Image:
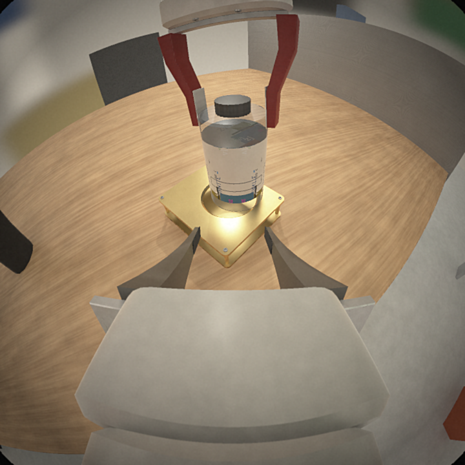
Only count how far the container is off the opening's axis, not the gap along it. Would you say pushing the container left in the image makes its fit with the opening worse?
No
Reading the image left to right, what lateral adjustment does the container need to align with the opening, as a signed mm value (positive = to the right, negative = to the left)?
-9.7 mm
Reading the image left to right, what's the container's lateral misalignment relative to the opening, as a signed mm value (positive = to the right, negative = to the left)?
+9.7 mm
